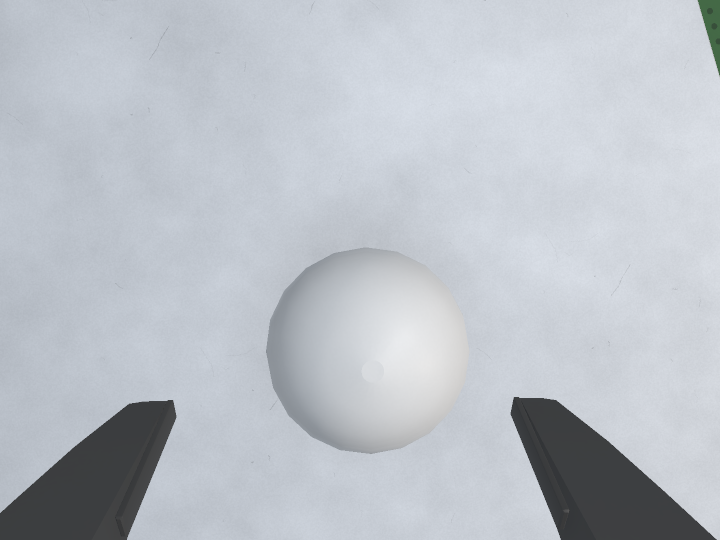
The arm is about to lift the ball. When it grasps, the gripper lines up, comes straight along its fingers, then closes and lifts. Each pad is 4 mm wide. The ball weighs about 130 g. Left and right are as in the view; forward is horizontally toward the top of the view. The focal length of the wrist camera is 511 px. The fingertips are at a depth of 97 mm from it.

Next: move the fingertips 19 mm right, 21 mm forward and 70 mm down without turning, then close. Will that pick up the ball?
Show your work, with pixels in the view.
Open fingertips: (305, 277) and (500, 276)
Their height above the table: 59 mm
Way in: clear.
The fingers overlap it by 9 mm from their tips.
They meet a corner or a slope.
That's too steep for friction to hold.
Answer: No
